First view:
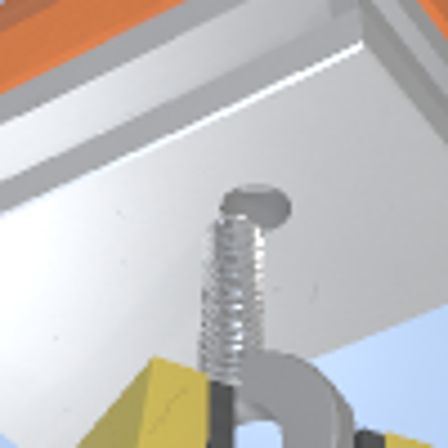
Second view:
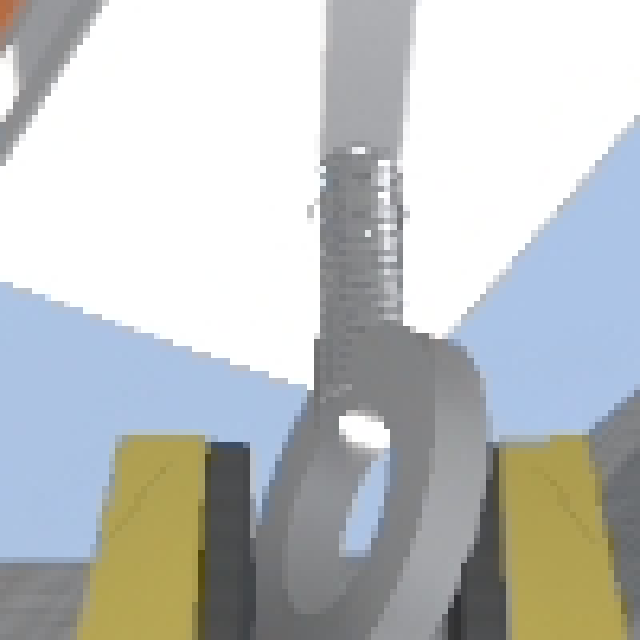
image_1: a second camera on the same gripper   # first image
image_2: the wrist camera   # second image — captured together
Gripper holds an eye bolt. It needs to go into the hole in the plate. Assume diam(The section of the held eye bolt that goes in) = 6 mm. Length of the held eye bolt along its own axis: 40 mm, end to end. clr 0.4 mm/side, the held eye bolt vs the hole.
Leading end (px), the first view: (234,235)
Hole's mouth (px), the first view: (255,208)
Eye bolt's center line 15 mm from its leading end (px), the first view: (231,352)
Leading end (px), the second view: (359,172)
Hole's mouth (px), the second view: (358,212)
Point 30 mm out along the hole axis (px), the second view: (356,572)
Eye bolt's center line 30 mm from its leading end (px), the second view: (362,536)
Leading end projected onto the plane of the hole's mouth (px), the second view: (359,171)
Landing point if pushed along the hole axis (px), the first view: (234,234)
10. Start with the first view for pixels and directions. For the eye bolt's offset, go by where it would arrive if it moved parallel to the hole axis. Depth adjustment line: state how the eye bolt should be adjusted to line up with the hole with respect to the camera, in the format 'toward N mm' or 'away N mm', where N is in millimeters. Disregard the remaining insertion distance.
toward 3.7 mm
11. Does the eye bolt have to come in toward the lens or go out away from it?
in
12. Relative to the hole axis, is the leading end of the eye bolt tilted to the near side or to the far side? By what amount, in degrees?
0 degrees
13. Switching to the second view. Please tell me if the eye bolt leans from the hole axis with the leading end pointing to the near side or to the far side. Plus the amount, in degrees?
0 degrees
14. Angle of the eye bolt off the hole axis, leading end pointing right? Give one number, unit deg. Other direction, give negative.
-1
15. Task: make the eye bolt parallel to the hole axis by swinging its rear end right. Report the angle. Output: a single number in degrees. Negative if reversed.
-1
